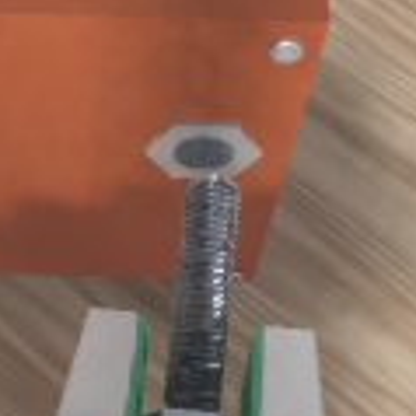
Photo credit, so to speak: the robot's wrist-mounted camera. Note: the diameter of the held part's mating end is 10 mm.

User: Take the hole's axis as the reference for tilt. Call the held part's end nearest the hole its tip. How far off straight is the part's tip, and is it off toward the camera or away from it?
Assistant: 5.4°, away from the camera

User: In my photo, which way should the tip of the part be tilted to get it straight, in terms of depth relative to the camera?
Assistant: Toward the camera

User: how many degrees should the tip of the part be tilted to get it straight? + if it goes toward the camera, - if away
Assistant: +5.4°

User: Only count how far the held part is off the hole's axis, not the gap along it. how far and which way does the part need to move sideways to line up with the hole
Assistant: 1.8 mm left

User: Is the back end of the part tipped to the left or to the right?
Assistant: left
